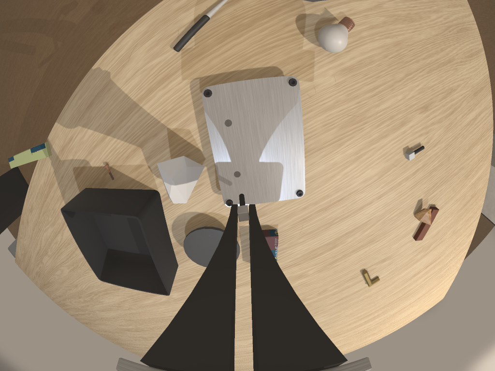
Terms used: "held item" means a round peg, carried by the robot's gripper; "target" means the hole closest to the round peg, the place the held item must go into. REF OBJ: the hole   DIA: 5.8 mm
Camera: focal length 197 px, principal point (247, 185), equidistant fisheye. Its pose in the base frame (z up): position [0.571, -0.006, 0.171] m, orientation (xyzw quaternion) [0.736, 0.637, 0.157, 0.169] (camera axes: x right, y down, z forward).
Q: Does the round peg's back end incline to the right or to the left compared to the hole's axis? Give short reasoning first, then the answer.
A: Tip at (241, 195)
30 mm back along its center line: (243, 215)
If it were straight, that would be at (241, 215)
The difference has a component of 2.3 px to the right
At about 1.37 px/mm, that's 2.3 / 1.37 = 1.7 mm
Its back end leans asin(1.7 / 30) = 3° that way, so its tip points to the left
So: Right
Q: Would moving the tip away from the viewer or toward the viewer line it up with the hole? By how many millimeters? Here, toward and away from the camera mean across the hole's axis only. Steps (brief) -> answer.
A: Tip at (241, 195), hole at (237, 174)
Gap along the axis ≈ 10.7 mm
Pushed straight in, it lands at (241, 189)
Its miss has a component of 15.2 px away from the viewer
Scale that way ≈ 1.01 px/mm
Offset = 15.2 / 1.01 = 15.0 mm
So: Toward, 15.0 mm
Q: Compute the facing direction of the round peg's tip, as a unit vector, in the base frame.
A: [-0.01, -0.06, -1.00]
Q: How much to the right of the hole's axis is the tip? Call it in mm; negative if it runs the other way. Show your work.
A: Tip at (241, 195), hole at (237, 174)
Gap along the axis ≈ 10.7 mm
Pushed straight in, it lands at (241, 189)
Its miss has a component of 5.4 px to the right
Scale that way ≈ 1.12 px/mm
Offset = 5.4 / 1.12 = 4.8 mm
So: +4.8
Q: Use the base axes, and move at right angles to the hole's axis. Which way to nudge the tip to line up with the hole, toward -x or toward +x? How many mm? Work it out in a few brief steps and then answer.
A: Move to the right ≈ -4.8 mm, along [0.20, 0.98, 0.00]
Move away from the viewer ≈ -15.1 mm, along [0.98, -0.20, 0.00]
x: -4.8 × 0.2 + -15.1 × 0.98 = -15.8 mm
So: -x, 15.8 mm
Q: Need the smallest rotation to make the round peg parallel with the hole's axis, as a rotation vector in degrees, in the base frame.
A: [3, -1, 0]
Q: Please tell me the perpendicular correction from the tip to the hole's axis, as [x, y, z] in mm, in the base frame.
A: [-15.7, -1.7, 0.0]
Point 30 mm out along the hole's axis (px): (235, 190)
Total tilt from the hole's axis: 3°
